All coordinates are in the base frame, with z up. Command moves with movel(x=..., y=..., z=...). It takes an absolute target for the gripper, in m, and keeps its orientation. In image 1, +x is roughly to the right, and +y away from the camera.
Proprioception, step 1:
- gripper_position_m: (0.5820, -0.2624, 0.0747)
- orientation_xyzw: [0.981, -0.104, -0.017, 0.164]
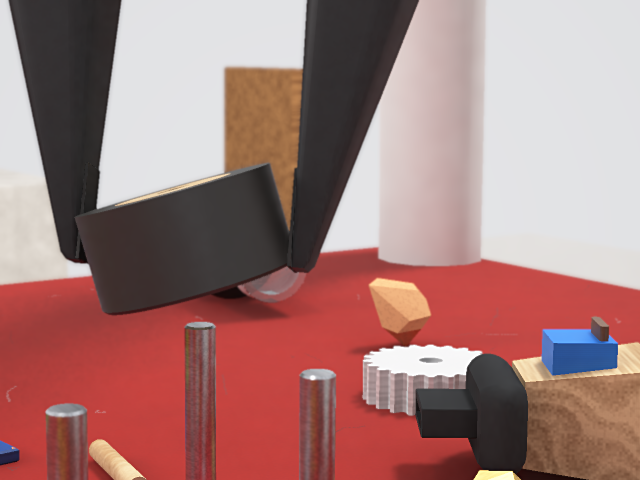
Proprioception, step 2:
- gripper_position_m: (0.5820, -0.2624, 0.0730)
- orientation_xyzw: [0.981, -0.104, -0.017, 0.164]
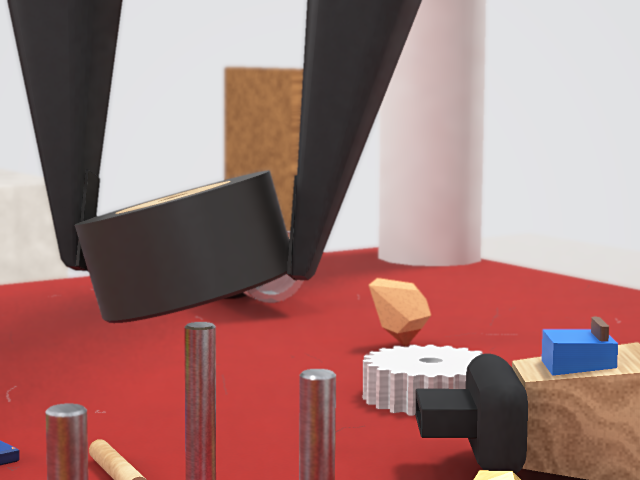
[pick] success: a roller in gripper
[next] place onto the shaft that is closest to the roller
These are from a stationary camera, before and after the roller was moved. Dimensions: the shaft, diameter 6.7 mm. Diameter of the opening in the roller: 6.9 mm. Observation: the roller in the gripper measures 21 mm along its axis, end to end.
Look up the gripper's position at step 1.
(0.5820, -0.2624, 0.0747)
